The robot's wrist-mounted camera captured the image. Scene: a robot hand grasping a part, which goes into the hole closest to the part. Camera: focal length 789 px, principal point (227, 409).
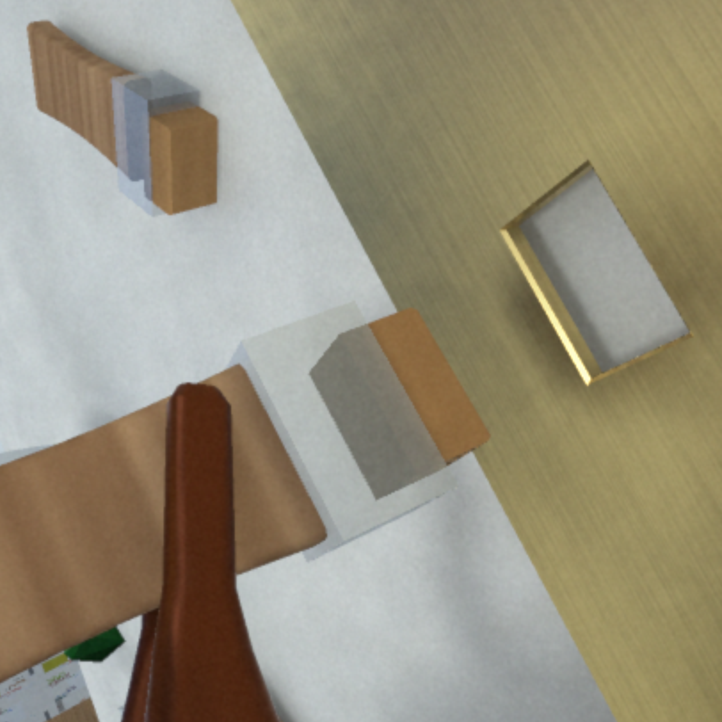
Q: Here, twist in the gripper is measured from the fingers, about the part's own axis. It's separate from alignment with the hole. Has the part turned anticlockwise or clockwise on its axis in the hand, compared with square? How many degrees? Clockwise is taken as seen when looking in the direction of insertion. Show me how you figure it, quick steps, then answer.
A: Across its tip, its midline runs from (398, 329) to (467, 450)
Square in the fingers, that would run from (394, 334) to (472, 446)
So it's rolled about 8° clockwise
Final answer: 8° clockwise
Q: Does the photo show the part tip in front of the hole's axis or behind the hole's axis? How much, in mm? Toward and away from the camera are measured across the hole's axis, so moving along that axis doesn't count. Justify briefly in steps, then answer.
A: Tip at (432, 388), hole at (587, 278)
Gap along the axis ≈ 10.9 mm
Pushed straight in, it lands at (506, 355)
Its miss has a component of 105.8 px away from the viewer
Scale that way ≈ 8.15 px/mm
Offset = 105.8 / 8.15 = 13.0 mm
Final answer: 13.0 mm behind
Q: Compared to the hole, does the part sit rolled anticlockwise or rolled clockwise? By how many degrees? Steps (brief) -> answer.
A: Across its tip, its midline runs from (398, 329) to (467, 450)
Matched to the hole, that would run from (401, 327) to (464, 452)
So it's rolled about 5° anticlockwise
Final answer: 5° anticlockwise
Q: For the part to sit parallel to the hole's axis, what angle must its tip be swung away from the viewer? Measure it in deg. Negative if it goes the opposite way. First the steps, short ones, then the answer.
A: Tip at (432, 388)
30 mm back along its center line: (162, 502)
If it were straight, that would be at (173, 506)
The difference has a component of 10.6 px away from the viewer
At about 3.88 px/mm, that's 10.6 / 3.88 = 2.7 mm
Its back end leans asin(2.7 / 30) = 5° that way, so its tip points toward the viewer
Final answer: 5
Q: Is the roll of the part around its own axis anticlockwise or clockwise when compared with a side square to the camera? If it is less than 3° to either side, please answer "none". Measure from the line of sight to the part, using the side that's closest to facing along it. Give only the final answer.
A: Anticlockwise
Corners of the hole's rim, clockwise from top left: (503, 231), (587, 165), (687, 334), (588, 380)
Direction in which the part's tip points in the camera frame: [0.87, -0.34, 0.35]
